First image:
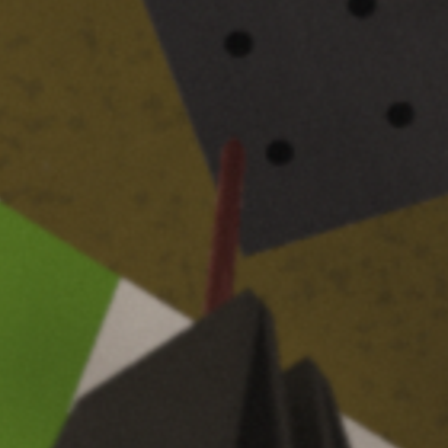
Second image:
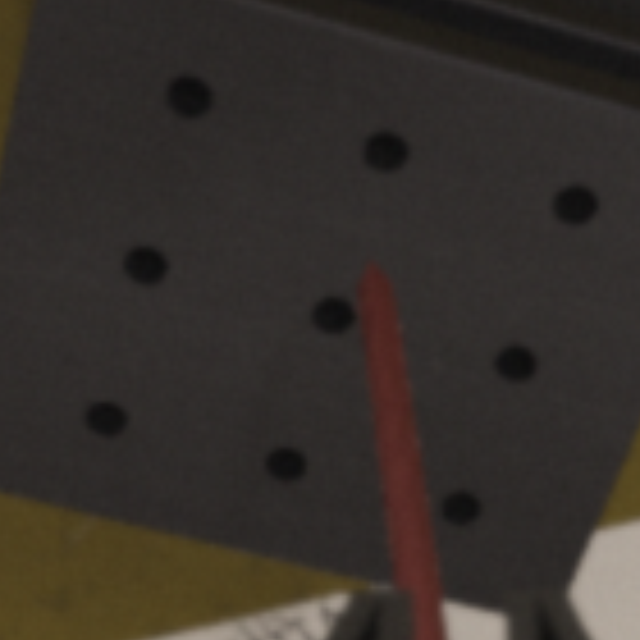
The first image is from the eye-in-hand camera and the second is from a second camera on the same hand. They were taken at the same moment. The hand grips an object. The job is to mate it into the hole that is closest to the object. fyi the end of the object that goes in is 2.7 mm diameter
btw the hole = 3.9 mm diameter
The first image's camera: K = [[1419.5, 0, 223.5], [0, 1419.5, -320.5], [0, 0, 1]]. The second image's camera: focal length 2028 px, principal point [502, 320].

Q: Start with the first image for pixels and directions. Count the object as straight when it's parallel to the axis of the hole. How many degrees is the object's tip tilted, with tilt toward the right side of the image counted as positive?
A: 4°
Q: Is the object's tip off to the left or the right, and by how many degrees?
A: The right, 4°
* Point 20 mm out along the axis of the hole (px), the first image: [243, 126]
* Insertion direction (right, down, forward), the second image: [0.00, -0.52, 0.85]
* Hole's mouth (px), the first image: [238, 44]
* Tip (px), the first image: [235, 137]
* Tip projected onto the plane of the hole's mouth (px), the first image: [231, 49]
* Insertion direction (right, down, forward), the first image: [-0.02, -0.24, 0.97]
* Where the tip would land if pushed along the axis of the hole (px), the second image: [384, 138]
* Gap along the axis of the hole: 21.2 mm
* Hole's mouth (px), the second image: [385, 152]
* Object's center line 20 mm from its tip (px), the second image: [392, 410]
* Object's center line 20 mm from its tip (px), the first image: [226, 224]
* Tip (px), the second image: [371, 263]
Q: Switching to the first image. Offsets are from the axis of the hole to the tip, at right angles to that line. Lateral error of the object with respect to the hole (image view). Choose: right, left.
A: Left
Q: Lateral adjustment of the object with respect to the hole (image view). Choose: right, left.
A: Right
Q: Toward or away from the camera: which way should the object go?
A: Toward the camera
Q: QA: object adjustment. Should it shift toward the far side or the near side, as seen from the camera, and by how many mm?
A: Near side, 0.7 mm
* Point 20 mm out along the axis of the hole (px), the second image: [372, 269]
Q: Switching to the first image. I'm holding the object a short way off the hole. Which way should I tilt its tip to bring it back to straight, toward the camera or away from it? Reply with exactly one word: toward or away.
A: toward
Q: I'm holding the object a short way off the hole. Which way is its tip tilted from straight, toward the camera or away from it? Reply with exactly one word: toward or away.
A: away
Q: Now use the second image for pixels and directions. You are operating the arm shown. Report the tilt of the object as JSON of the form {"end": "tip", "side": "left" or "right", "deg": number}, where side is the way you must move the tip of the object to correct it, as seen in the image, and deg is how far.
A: {"end": "tip", "side": "right", "deg": 7}
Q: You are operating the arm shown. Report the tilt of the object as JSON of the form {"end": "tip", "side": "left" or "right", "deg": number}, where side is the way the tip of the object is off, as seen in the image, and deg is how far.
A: {"end": "tip", "side": "left", "deg": 7}
